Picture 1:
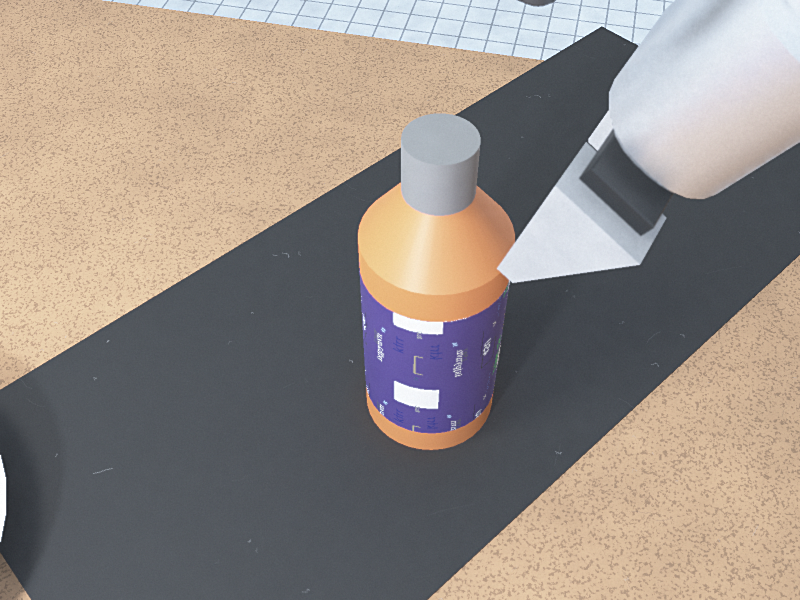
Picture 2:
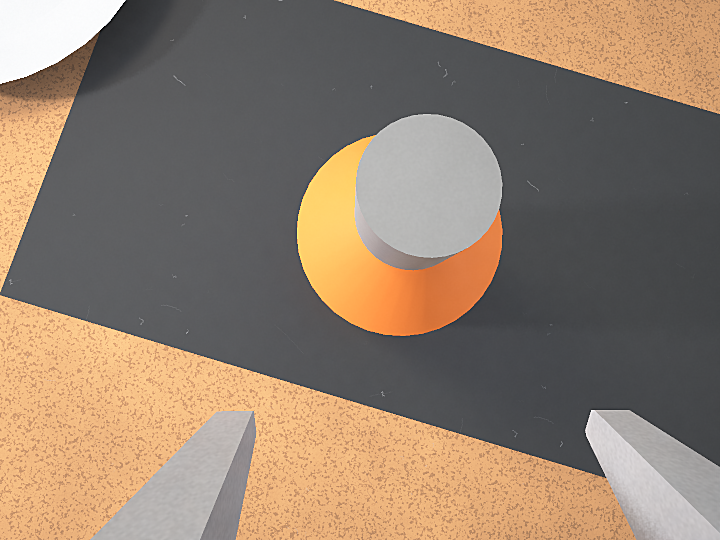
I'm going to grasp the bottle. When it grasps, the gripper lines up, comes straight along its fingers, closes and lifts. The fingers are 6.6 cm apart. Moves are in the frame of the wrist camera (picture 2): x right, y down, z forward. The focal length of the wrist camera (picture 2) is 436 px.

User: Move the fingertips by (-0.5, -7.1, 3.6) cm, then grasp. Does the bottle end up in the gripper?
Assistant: Yes.

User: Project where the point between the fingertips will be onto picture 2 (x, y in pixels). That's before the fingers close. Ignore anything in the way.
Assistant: (387, 122)

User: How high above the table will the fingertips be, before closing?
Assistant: 12.6 cm
